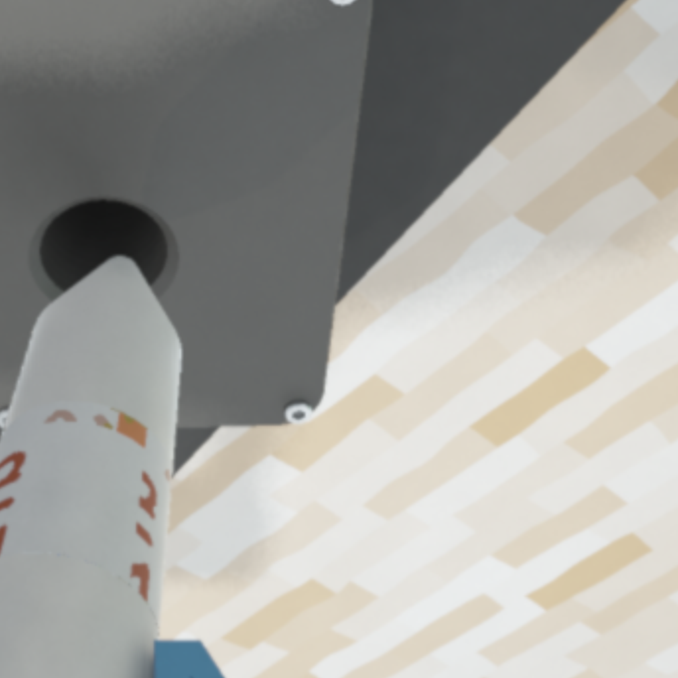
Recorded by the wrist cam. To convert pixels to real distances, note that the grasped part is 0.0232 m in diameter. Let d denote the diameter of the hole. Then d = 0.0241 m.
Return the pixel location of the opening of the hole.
[103, 259]
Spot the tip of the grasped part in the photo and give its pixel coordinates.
[121, 270]
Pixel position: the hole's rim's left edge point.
[39, 260]
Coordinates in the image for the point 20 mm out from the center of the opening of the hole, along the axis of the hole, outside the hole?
[104, 332]
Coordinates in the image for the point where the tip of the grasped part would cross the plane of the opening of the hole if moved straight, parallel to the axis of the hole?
[119, 238]
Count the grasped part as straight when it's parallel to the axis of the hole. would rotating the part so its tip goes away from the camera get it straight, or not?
no
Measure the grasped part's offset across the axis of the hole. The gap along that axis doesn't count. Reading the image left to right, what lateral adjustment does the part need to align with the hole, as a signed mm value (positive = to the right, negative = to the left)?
-3 mm
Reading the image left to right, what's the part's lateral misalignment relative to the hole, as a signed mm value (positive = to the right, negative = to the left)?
+3 mm
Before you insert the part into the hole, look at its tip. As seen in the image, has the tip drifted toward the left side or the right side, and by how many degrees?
The right side, 8 degrees
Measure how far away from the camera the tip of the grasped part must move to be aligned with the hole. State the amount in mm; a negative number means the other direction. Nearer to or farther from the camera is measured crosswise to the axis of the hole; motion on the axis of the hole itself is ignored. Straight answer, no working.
+5
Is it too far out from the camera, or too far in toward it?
Too far in toward the camera, 5 mm.
